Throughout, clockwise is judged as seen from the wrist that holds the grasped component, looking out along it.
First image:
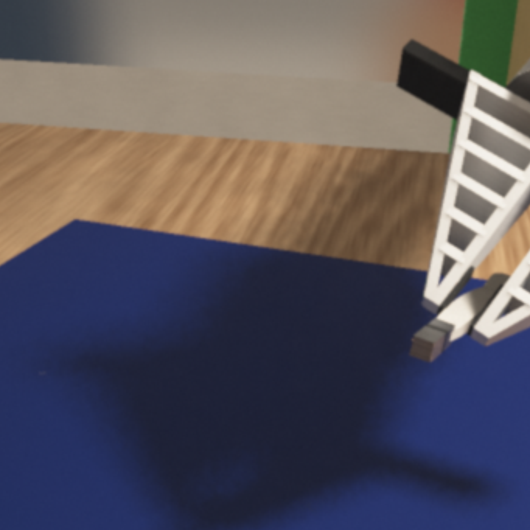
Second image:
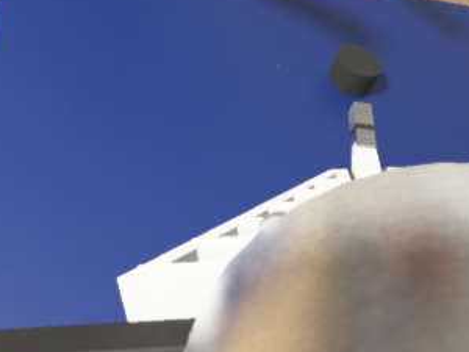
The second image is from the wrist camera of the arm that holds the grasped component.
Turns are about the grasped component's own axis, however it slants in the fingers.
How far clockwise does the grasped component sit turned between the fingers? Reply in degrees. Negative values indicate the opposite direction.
+14.9
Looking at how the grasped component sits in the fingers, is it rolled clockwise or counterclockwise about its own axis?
Clockwise
